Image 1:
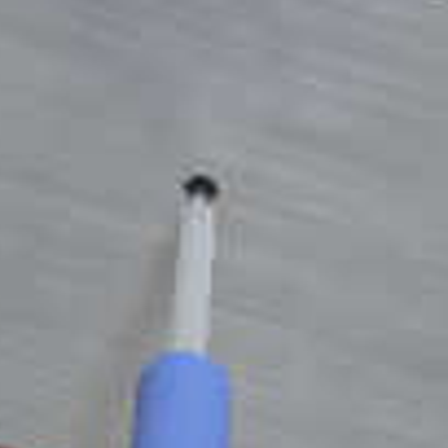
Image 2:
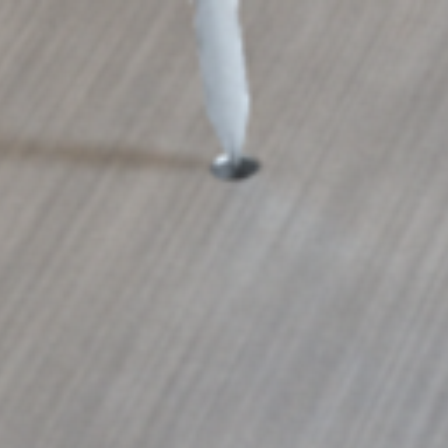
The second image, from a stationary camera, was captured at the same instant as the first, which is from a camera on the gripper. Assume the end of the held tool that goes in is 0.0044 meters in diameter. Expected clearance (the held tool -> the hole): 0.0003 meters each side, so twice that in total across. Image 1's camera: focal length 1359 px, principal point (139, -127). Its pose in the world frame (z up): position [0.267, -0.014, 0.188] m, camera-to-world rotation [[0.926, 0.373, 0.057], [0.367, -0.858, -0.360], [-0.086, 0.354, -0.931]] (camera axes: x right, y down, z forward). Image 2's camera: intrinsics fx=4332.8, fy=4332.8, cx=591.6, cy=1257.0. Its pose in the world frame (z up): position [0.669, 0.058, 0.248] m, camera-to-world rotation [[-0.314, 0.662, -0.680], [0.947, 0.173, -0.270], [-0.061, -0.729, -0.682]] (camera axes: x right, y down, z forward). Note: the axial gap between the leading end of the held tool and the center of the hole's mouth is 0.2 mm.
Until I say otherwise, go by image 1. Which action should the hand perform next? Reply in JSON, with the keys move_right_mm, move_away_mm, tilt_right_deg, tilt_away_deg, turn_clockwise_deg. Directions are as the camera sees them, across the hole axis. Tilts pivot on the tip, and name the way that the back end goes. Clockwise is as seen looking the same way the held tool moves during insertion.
{"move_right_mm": 0.0, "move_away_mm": 0.0, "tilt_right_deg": 0, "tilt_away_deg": 0, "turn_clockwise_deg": 0}
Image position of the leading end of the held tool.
(199, 192)
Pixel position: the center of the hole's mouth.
(199, 192)
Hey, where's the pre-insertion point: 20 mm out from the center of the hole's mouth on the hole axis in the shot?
(192, 283)
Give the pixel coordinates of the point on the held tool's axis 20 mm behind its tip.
(192, 284)
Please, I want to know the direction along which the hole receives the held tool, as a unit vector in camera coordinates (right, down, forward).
[0.09, -0.35, 0.93]
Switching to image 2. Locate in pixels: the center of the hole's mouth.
(235, 167)
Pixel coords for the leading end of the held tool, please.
(235, 166)
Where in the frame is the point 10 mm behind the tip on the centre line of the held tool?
(223, 77)
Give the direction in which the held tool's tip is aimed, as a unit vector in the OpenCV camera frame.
[0.06, 0.73, 0.68]
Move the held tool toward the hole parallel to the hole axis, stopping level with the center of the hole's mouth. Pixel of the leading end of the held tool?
(235, 167)
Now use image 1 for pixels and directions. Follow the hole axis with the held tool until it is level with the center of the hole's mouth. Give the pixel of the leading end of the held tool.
(199, 192)
